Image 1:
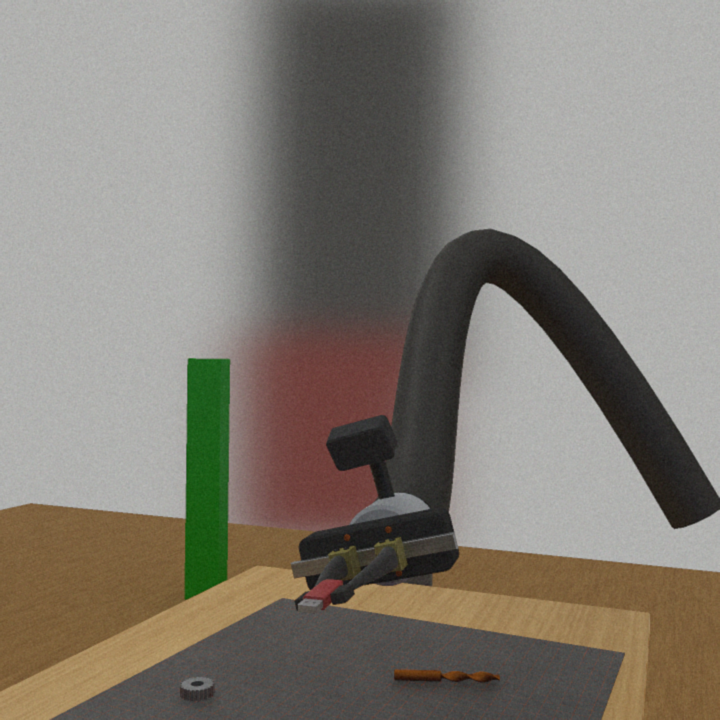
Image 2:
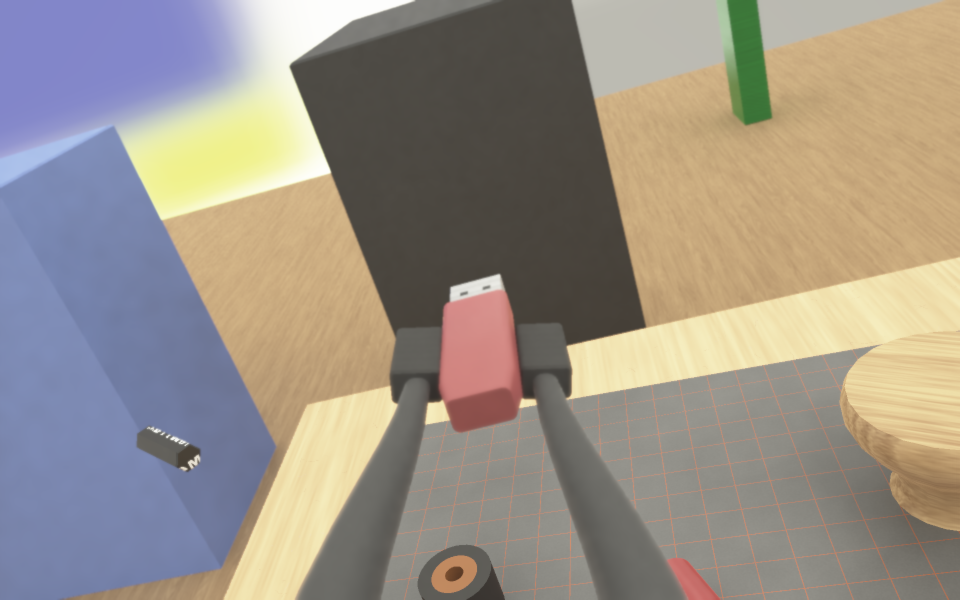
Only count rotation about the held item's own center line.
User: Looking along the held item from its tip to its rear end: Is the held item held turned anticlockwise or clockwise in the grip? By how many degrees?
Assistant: clockwise, 14 degrees

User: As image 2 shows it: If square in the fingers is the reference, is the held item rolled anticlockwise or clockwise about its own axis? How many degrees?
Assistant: anticlockwise, 14 degrees
